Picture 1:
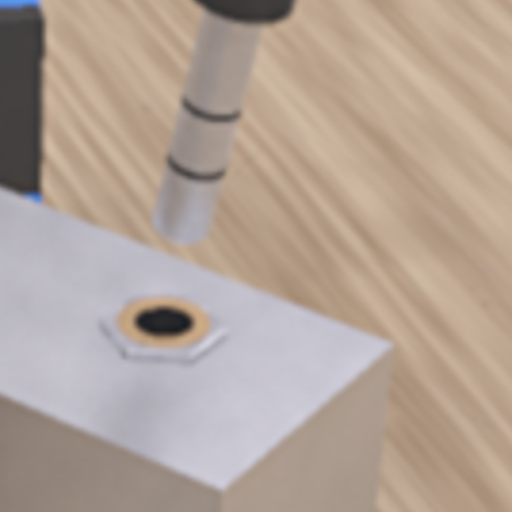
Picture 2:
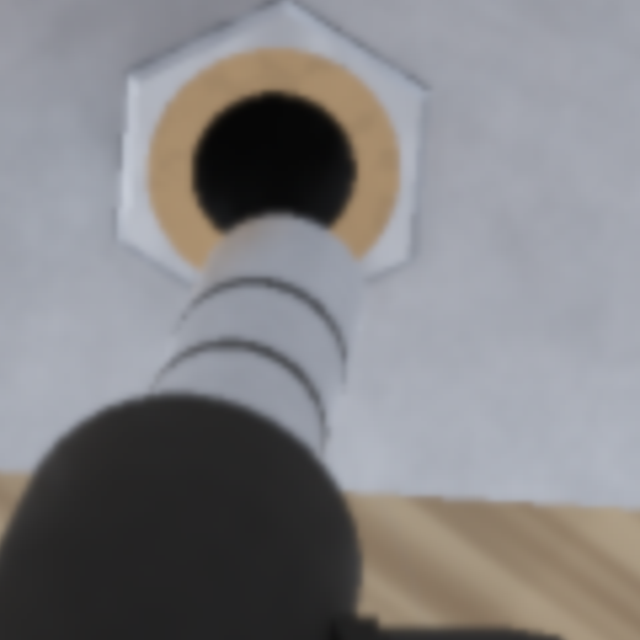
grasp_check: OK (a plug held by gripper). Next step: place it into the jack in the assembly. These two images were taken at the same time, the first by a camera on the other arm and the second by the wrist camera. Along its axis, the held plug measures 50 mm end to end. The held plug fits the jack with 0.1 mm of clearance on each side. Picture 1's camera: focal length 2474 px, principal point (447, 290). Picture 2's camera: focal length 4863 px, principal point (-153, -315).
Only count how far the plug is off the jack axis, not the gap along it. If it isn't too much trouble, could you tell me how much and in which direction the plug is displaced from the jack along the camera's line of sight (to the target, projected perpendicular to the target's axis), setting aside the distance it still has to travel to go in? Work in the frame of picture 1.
1 mm away from the camera
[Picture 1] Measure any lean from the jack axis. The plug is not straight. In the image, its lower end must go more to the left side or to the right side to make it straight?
right
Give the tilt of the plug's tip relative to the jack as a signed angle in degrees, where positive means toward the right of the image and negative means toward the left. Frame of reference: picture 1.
-9°
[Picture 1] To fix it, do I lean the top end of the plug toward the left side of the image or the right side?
Left side
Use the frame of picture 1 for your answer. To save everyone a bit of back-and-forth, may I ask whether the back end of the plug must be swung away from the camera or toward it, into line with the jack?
Away
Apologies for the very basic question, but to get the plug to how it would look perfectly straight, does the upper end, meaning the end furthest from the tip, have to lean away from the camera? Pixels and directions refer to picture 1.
Yes
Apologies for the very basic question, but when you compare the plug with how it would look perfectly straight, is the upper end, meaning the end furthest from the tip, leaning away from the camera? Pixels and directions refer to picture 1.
No
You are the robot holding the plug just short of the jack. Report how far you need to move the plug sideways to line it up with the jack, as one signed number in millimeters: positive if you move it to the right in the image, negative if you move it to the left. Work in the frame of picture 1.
-1 mm
